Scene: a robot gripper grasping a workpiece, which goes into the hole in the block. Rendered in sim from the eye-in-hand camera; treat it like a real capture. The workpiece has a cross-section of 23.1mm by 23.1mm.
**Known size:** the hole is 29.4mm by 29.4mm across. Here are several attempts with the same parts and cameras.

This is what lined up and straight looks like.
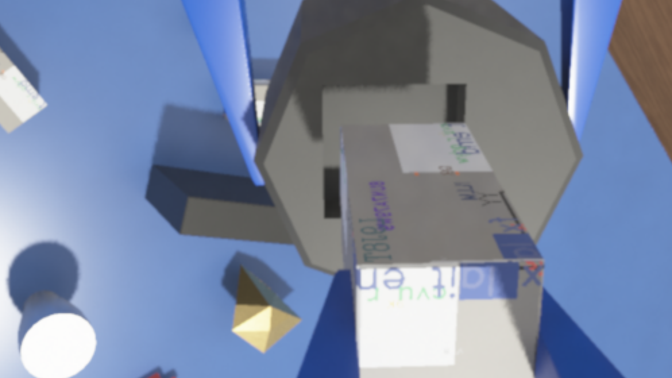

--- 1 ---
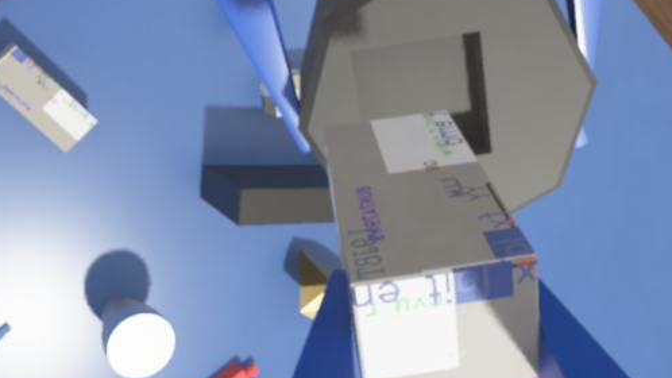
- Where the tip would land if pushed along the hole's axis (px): x=375, y=118
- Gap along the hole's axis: 35.5 mm
